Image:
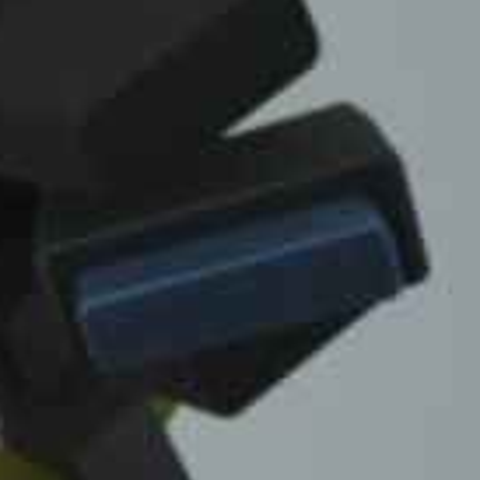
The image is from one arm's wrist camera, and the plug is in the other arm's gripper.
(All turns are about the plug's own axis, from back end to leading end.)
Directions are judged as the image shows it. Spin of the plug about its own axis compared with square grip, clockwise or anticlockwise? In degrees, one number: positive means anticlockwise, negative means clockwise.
-7.2
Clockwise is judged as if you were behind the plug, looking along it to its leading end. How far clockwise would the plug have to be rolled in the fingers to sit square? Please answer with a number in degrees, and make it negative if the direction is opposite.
7.2
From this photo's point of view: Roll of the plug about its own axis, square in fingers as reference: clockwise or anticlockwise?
Clockwise
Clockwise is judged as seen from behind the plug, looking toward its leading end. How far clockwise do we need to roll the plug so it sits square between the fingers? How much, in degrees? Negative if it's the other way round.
7.2
